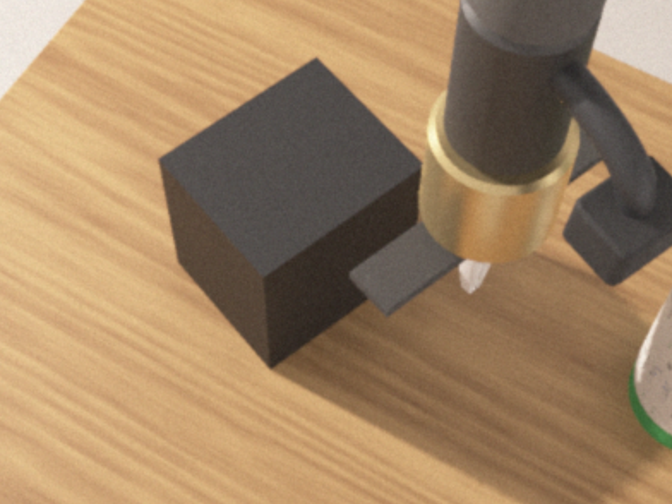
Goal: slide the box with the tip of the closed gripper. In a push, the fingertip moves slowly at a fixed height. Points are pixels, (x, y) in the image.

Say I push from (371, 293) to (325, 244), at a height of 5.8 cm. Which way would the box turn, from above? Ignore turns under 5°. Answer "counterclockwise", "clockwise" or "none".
none
